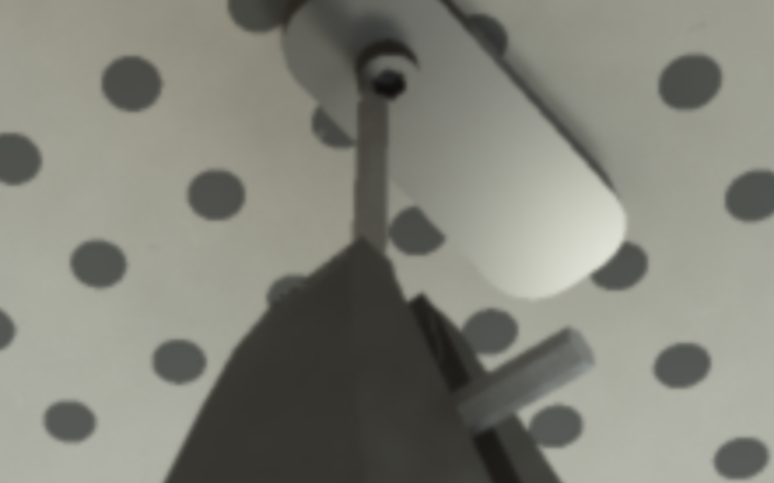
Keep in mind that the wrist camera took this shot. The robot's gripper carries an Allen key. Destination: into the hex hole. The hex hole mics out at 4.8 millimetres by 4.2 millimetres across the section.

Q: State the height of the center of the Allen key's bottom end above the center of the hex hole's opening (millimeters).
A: 2.9
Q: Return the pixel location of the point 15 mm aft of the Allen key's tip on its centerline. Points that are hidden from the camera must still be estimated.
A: (372, 168)
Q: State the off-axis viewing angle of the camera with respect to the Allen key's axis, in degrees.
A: 30
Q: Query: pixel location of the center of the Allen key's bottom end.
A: (373, 106)
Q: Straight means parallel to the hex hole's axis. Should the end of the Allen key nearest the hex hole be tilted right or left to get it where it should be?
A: left
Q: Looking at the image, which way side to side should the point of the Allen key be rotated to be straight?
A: Left
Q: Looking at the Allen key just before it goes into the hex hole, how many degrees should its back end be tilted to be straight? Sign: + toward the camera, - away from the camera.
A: +3°
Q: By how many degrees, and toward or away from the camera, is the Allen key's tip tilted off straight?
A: 3 degrees, toward the camera.
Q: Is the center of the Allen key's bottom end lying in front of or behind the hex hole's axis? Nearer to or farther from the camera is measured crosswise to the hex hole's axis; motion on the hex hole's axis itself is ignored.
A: behind
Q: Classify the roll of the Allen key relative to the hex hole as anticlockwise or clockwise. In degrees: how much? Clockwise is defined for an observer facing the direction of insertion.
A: Unclear from this view: probably between 9° clockwise and 19° anticlockwise. A closer look or another angle would help.
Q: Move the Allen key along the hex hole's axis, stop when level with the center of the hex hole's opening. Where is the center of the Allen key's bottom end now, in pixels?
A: (372, 96)
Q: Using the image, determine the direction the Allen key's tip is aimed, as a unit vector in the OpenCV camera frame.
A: [0.13, -0.58, 0.80]
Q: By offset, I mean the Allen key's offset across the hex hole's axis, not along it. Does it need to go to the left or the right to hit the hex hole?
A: right
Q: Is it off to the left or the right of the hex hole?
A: left
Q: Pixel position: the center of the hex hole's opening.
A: (389, 84)
